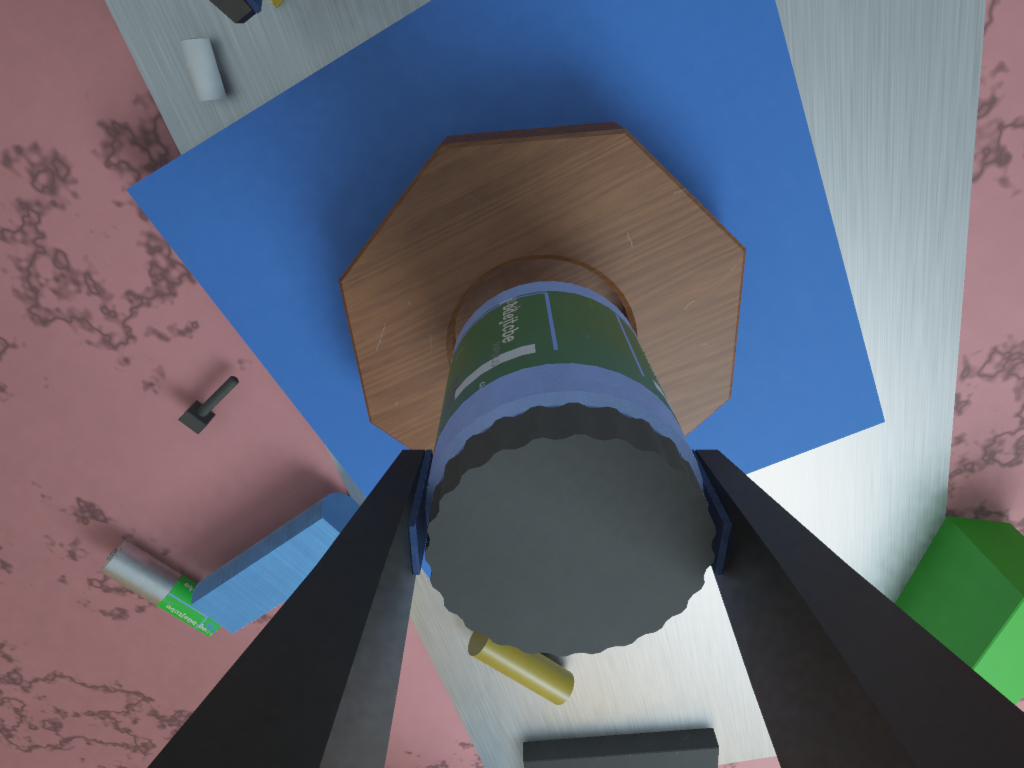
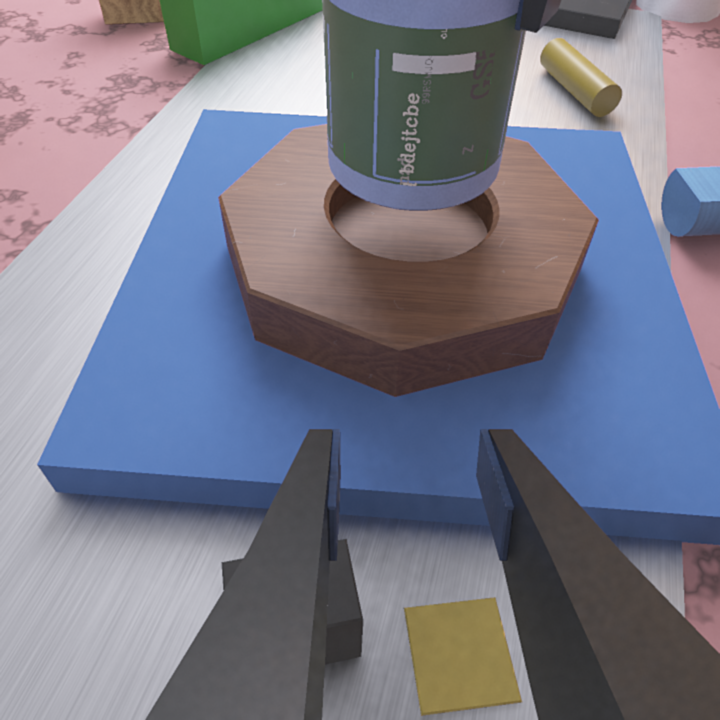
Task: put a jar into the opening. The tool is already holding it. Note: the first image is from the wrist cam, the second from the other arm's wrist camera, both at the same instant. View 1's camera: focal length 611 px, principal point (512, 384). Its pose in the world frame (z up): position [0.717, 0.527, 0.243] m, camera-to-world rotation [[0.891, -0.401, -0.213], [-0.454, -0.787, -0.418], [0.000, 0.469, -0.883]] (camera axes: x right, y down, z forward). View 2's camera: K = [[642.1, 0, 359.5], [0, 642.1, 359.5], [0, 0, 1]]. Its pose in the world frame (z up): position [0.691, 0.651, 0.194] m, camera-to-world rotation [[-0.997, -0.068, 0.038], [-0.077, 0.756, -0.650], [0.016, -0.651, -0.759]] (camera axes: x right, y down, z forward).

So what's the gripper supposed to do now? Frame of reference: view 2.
It's lined up and straight, so push it straight in.
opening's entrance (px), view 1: (541, 348)
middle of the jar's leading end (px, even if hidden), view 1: (545, 370)
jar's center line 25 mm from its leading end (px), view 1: (550, 407)
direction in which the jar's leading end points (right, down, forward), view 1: [-0.01, -0.46, 0.89]
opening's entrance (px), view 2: (411, 203)
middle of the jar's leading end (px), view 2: (413, 162)
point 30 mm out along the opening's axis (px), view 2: (417, 133)
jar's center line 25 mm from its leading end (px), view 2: (418, 97)
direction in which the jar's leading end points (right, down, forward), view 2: [0.00, 0.65, 0.76]
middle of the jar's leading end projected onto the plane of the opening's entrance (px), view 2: (409, 203)
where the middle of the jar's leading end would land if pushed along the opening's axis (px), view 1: (543, 347)

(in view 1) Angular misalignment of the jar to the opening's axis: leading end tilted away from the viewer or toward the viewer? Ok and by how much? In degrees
away, 1°

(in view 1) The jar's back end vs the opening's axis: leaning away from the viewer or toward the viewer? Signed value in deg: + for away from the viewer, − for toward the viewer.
-1
